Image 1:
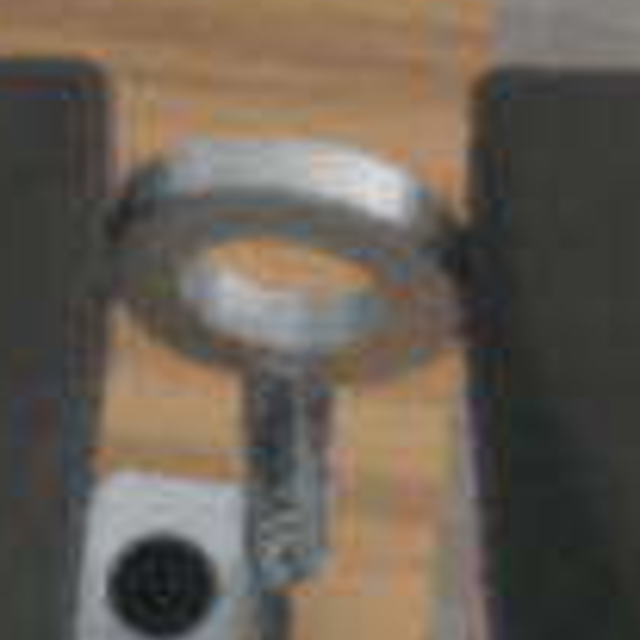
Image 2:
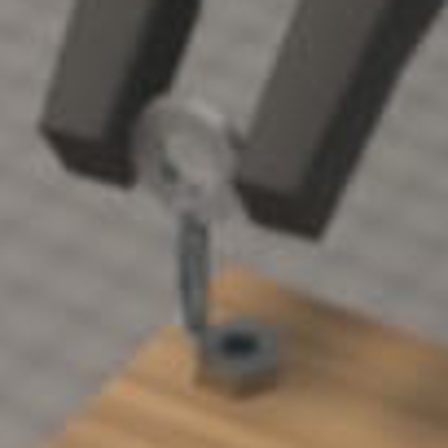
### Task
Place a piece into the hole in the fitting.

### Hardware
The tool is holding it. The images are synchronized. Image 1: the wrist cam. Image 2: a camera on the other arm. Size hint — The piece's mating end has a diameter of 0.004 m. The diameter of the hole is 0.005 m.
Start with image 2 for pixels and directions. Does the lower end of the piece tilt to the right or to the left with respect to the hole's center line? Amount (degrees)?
1° right
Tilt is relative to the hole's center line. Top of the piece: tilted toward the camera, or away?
Toward
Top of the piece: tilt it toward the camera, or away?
Away
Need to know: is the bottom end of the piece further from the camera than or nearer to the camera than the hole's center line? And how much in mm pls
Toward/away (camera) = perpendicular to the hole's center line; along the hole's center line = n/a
1.1 mm further
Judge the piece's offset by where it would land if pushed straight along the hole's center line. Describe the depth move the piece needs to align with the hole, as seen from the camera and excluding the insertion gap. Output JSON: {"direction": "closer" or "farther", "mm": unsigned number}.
{"direction": "closer", "mm": 1.1}
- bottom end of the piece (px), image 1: [284, 549]
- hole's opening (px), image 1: [162, 586]
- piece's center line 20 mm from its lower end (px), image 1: [287, 312]
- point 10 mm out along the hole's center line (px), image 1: [157, 486]
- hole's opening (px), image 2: [238, 345]
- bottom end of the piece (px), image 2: [192, 327]
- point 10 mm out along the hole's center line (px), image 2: [240, 275]
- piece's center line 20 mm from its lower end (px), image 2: [192, 185]
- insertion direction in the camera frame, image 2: [-0.02, 0.67, 0.74]
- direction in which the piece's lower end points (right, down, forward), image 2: [-0.01, 0.64, 0.77]
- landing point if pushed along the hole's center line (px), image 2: [192, 338]
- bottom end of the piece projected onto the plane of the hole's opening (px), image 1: [284, 565]
